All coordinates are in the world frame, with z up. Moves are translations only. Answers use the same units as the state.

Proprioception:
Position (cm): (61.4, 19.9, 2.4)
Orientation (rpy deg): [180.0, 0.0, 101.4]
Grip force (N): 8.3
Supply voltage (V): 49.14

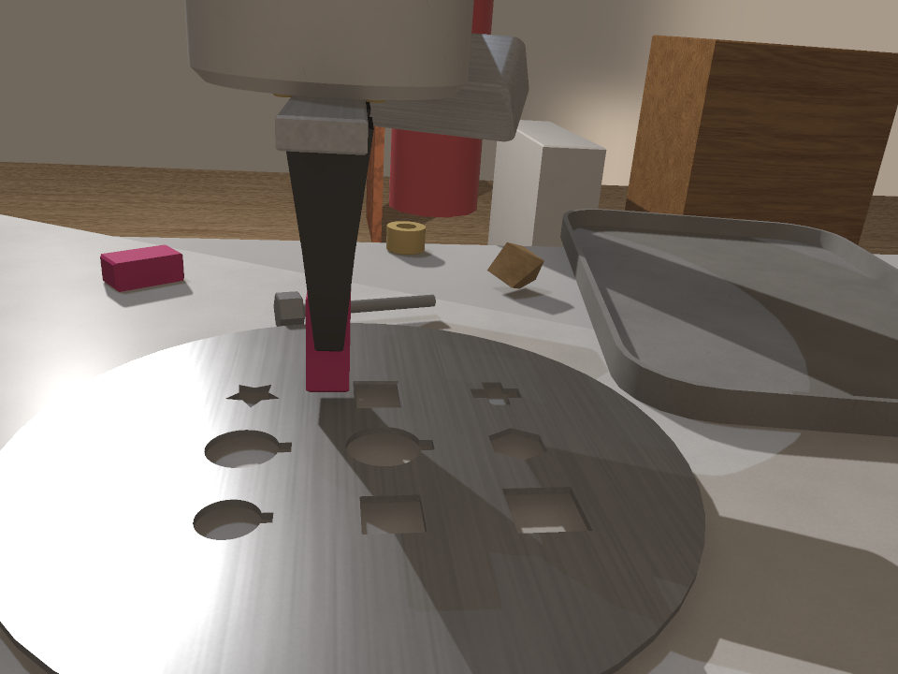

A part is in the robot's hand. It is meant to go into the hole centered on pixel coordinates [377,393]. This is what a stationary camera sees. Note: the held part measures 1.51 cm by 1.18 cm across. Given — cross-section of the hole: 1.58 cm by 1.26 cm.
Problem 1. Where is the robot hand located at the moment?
(61.4, 19.9, 2.4)
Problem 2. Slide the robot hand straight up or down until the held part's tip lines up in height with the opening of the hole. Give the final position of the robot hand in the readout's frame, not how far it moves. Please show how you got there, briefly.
Now at (61.4, 19.9, 2.4)
Move by (0.0, 0.0, -0.5)
x: 61.4 + 0.0 = 61.4
y: 19.9 + 0.0 = 19.9
z: 2.4 - 0.5 = 1.9
=> (61.4, 19.9, 1.9)
